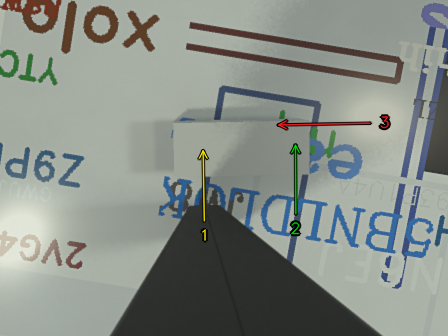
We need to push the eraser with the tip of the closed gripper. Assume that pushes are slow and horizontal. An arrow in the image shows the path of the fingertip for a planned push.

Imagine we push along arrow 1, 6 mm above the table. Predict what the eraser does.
It slides, and turns clockwise by about 30° (seen from above).

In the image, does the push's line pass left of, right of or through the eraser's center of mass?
Left of it

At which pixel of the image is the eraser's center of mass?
(239, 146)

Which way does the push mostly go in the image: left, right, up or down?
up

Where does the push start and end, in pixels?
From (204, 221) to (203, 150)
